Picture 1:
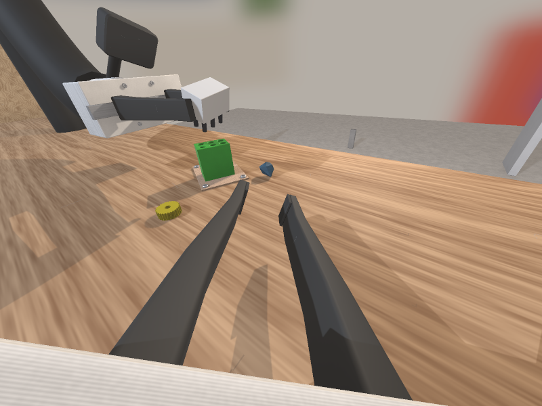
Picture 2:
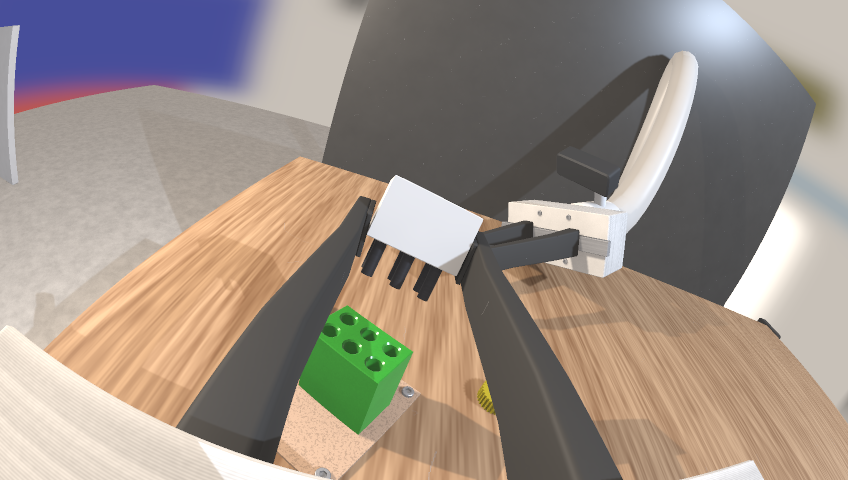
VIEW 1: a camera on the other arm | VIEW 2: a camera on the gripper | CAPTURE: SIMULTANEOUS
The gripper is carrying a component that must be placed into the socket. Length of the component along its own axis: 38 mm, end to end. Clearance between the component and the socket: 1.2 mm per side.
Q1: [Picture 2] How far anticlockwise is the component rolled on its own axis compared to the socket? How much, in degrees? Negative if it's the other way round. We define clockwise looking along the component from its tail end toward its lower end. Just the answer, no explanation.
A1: 32
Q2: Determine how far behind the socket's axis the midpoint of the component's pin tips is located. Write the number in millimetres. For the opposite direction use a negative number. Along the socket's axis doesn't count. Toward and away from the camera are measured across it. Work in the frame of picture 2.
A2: 11
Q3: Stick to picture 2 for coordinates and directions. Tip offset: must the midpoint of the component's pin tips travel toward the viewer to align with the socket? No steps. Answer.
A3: Yes
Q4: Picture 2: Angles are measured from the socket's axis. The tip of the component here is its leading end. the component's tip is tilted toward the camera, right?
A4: yes
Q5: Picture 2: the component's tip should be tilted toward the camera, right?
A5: no
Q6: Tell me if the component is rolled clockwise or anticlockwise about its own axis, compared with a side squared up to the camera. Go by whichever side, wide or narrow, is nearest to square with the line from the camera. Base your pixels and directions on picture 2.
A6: Anticlockwise
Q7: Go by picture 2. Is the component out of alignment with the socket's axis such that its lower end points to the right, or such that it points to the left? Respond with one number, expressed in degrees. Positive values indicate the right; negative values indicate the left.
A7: -7
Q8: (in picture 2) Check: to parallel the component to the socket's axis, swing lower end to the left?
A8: No
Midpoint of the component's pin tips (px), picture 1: [208, 123]
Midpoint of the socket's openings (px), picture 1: [211, 143]
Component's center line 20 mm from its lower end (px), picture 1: [207, 106]
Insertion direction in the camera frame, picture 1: [0.06, 0.83, 0.56]
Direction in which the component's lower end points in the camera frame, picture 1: [-0.17, 0.58, 0.80]
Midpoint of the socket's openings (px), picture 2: [361, 340]
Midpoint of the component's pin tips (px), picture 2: [393, 283]
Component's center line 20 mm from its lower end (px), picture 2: [414, 238]
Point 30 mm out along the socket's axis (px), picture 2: [378, 283]
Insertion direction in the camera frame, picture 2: [-0.31, 0.85, 0.42]
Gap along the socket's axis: 25 mm
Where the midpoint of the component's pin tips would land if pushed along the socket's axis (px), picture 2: [378, 327]
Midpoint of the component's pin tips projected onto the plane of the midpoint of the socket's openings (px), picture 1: [213, 146]
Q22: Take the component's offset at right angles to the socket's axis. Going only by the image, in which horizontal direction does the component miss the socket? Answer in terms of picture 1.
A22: Rightward
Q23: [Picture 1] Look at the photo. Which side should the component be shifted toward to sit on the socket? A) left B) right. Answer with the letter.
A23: A
